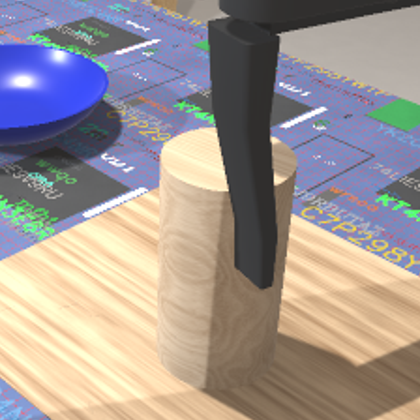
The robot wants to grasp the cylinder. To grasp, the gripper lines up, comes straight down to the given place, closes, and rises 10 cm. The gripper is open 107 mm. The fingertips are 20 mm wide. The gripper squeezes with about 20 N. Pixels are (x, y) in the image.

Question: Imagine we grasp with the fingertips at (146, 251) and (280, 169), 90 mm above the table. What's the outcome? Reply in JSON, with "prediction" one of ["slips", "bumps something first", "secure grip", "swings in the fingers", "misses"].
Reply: {"prediction": "secure grip"}
